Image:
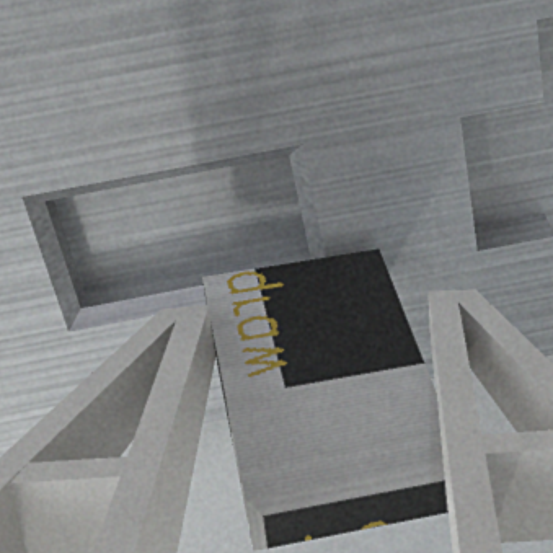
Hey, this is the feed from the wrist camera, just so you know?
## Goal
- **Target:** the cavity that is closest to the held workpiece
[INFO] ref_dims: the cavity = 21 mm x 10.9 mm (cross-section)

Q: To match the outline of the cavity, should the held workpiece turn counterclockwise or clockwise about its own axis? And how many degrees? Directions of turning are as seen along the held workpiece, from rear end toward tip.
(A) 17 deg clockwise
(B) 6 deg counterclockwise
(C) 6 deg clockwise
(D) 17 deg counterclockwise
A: B

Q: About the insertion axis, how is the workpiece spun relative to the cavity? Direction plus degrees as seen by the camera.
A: CW 6°

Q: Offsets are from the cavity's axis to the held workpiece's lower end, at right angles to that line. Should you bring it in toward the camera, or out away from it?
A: In toward the camera

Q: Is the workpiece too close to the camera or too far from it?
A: Too far

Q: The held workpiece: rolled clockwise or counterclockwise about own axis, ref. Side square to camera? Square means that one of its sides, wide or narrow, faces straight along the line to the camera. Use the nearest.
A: Clockwise

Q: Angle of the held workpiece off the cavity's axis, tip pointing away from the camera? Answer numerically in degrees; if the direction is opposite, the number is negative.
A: -6

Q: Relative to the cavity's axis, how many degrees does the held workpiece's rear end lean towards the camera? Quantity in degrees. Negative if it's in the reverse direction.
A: -6
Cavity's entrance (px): (182, 240)
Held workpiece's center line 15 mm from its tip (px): (324, 390)
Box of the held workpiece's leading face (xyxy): [213, 253, 368, 308]
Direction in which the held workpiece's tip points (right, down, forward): [-0.24, -0.60, 0.77]
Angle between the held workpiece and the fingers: 17 deg
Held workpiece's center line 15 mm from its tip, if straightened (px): (303, 376)
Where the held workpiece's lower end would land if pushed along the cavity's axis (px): (291, 275)
